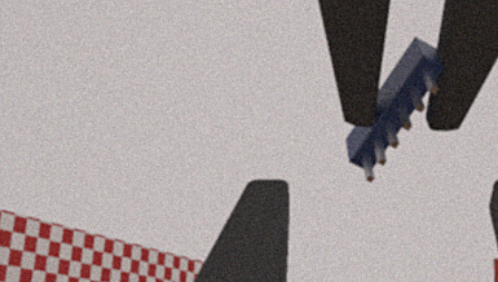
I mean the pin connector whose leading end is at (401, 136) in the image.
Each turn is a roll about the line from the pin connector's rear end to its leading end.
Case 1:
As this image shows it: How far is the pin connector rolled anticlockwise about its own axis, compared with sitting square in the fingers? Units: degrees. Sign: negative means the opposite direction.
-26
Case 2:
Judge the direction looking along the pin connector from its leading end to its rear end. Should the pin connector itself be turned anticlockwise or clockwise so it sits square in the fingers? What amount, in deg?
26° anticlockwise
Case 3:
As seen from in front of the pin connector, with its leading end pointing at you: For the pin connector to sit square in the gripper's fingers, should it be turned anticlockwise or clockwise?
Anticlockwise
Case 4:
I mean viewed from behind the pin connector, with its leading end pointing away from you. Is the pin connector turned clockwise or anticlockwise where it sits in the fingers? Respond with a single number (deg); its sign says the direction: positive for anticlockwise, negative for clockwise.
26
